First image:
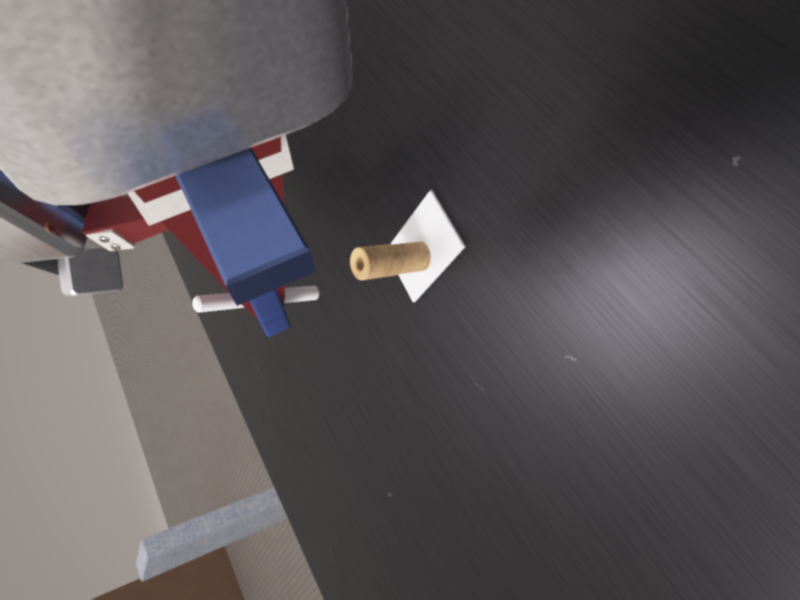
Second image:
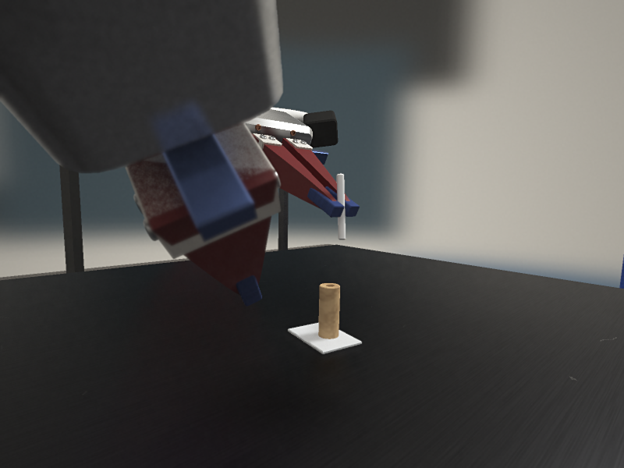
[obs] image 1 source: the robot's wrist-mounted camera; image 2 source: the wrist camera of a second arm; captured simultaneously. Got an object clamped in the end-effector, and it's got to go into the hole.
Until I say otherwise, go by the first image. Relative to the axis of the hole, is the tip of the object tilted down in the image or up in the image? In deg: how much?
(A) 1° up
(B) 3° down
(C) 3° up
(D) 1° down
B
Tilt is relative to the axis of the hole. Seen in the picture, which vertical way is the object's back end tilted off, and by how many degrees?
Up, 3°
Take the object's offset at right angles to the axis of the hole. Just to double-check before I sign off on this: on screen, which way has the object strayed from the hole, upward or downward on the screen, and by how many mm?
Downward, 9 mm
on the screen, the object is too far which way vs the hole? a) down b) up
a
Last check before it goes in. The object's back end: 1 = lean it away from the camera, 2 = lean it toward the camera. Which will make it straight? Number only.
1
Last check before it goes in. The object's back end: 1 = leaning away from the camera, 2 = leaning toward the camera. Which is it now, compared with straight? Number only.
2
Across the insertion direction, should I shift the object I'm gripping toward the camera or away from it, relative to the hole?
I should shift it away from the camera.
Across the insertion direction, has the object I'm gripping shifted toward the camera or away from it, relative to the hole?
It has shifted toward the camera.
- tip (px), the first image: (316, 292)
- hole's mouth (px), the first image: (359, 263)
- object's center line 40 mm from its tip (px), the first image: (208, 302)
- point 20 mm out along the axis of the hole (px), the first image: (316, 269)
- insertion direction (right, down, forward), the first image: [0.77, -0.15, 0.62]
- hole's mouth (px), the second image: (329, 285)
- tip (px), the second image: (342, 239)
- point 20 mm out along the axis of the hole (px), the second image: (330, 254)
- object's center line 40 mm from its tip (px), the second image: (340, 180)
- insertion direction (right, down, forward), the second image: [-0.02, 0.99, 0.12]
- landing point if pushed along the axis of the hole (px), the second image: (340, 281)
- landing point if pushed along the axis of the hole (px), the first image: (379, 282)
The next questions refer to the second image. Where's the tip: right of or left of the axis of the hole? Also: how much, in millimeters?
right, 7 mm
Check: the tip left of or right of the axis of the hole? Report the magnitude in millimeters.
right, 7 mm
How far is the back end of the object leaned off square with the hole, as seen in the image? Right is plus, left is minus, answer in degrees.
-3°
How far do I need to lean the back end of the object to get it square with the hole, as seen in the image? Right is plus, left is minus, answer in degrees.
3°
